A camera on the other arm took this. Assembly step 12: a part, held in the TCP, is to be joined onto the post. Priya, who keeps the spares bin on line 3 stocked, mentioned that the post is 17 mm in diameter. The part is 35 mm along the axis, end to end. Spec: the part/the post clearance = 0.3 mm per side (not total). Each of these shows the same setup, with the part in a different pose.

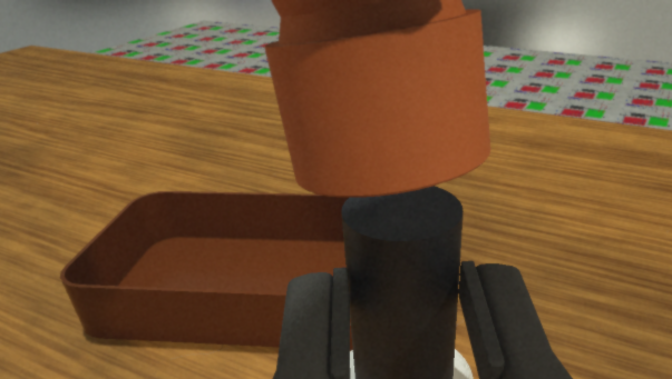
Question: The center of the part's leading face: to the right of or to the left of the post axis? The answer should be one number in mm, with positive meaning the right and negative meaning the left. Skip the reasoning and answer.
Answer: -1
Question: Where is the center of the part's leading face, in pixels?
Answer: [392, 163]
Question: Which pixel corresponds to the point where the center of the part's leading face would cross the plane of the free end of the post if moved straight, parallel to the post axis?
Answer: [394, 248]

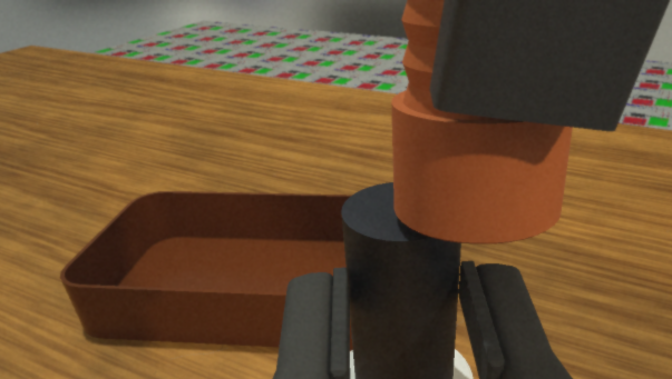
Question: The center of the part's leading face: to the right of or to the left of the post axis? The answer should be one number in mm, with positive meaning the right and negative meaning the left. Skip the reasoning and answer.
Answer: 10
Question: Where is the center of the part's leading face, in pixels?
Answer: [475, 207]
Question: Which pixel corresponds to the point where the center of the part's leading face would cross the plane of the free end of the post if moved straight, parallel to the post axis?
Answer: [475, 217]

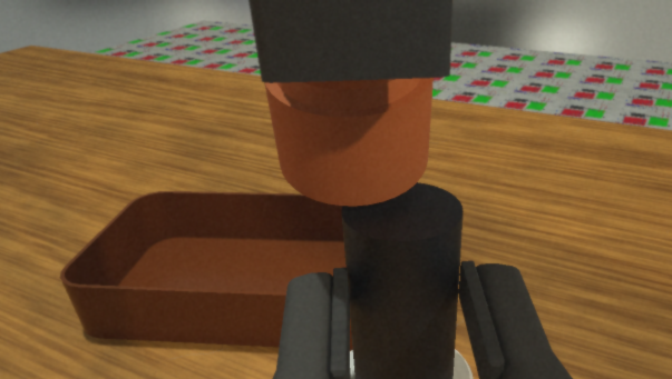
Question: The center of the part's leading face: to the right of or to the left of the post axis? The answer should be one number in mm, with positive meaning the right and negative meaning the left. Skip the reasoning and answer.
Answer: -7
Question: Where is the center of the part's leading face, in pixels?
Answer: [354, 157]
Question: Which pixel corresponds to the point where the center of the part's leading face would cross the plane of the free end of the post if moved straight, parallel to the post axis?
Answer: [355, 181]

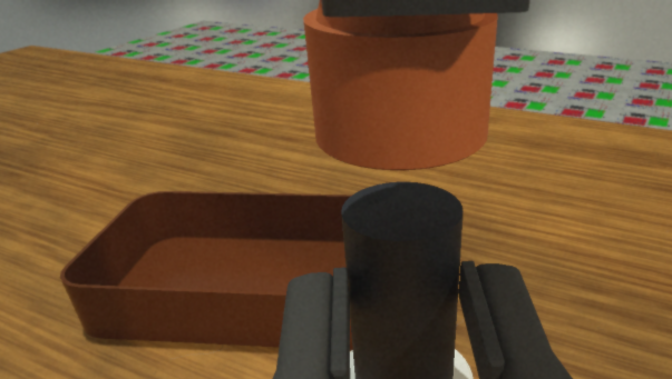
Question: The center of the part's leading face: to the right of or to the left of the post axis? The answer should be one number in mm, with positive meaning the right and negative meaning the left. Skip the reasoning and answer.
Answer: 0
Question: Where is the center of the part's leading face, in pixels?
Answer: [401, 134]
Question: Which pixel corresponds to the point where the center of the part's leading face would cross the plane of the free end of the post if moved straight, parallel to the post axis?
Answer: [402, 208]

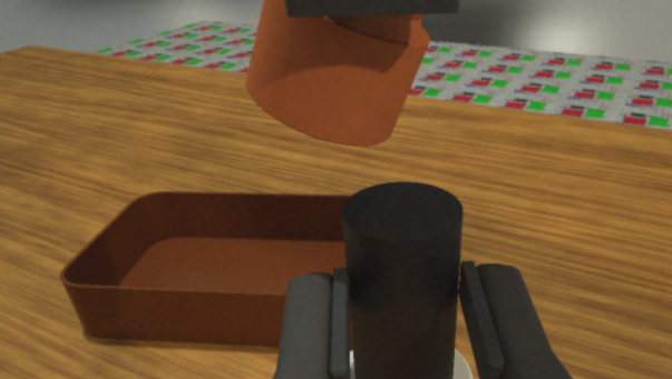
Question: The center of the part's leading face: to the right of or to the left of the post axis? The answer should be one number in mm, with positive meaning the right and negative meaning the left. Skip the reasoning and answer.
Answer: -11
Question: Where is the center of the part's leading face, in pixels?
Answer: [321, 106]
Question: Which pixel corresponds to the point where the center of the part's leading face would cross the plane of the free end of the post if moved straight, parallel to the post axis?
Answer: [327, 175]

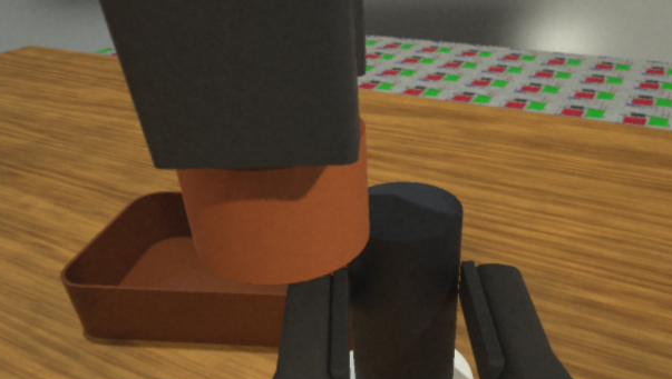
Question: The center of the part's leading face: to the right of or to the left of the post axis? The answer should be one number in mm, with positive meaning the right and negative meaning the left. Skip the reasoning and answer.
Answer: -16
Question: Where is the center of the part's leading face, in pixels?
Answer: [284, 235]
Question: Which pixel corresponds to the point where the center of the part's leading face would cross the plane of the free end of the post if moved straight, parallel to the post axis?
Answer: [285, 237]

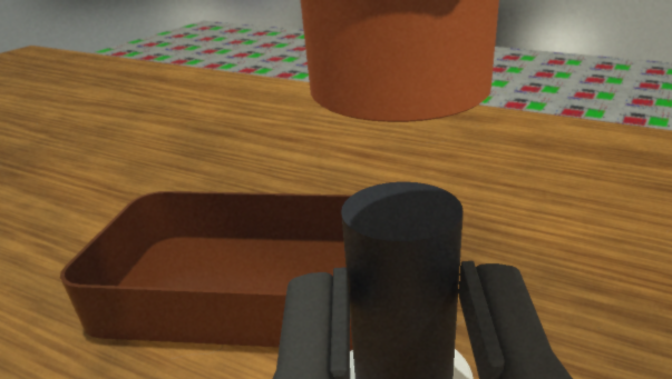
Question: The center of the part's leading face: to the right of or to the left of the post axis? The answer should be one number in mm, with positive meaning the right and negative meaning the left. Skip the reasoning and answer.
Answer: 0
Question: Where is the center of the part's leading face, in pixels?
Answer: [400, 87]
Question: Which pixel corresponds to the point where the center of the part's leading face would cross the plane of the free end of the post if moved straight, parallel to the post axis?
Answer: [401, 209]

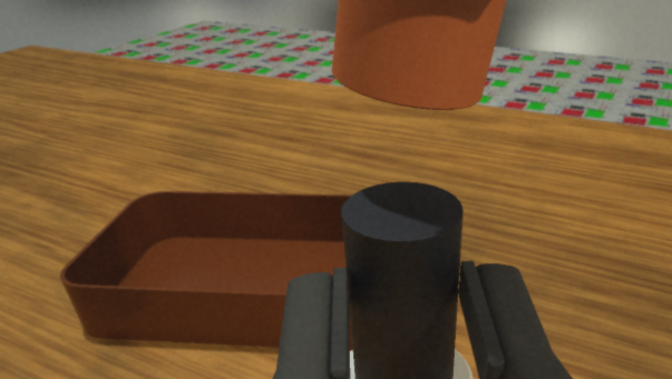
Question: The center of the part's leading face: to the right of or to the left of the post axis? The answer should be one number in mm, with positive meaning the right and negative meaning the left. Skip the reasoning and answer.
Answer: 1
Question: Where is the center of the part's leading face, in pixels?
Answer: [407, 83]
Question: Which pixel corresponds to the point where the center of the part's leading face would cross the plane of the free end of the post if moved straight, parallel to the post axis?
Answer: [407, 169]
